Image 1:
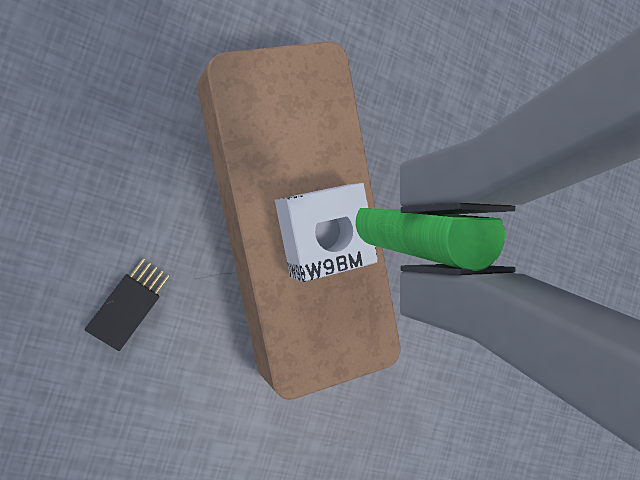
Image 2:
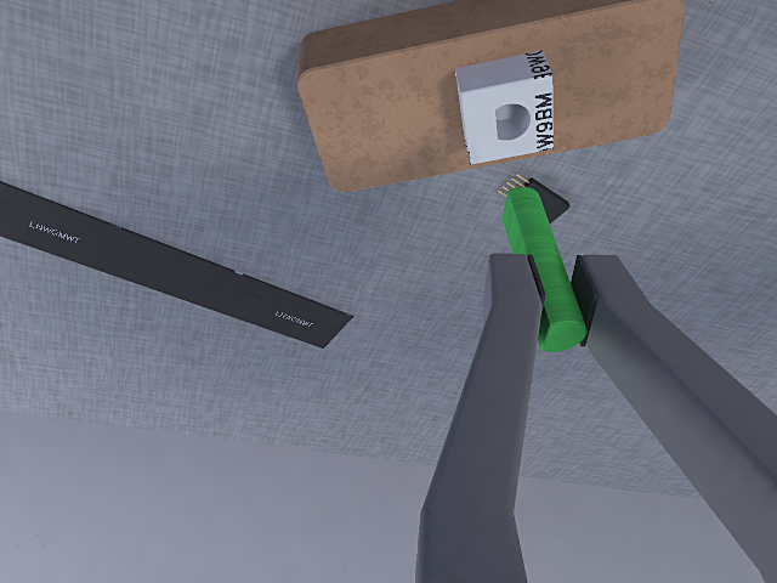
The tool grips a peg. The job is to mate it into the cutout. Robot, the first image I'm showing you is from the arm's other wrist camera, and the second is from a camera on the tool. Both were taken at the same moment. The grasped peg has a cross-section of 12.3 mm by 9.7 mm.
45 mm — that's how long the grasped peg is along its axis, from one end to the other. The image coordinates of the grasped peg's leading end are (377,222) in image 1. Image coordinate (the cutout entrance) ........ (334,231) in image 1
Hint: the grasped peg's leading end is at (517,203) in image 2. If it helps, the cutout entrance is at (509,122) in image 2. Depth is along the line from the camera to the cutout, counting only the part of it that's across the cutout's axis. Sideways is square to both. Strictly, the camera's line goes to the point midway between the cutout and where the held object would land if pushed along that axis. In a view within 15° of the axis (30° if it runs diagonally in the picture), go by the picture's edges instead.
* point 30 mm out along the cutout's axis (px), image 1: (376,235)
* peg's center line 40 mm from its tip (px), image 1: (461,235)
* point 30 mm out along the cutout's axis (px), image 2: (528,184)
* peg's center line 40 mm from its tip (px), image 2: (554,320)
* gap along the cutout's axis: 35.2 mm
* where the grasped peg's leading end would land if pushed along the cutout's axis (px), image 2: (496,128)
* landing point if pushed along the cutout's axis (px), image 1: (327,220)
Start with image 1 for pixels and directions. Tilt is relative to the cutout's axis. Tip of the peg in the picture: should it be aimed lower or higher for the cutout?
lower
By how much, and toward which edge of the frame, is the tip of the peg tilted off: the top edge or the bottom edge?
3° toward the top edge
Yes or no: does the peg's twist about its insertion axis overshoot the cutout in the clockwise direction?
Yes
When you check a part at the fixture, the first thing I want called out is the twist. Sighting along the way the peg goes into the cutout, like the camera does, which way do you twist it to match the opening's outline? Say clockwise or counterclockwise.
counterclockwise
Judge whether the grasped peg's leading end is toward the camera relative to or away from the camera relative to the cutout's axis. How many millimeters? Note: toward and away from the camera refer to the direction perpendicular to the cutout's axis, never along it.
toward, 2.5 mm
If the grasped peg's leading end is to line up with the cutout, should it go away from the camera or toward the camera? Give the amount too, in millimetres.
away, 2.5 mm
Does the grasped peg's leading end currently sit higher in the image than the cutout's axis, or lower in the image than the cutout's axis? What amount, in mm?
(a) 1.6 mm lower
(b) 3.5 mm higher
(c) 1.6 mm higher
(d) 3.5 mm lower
b
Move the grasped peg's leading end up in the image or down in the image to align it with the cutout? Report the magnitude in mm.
down, 3.5 mm
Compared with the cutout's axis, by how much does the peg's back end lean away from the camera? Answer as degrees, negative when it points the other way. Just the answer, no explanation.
-3
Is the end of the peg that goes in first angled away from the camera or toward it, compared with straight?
away
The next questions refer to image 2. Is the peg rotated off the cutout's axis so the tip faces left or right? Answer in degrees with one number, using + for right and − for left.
-1
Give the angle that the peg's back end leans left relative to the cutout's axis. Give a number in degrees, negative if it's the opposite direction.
-1
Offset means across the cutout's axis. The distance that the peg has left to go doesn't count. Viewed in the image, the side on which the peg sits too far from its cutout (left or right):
Left
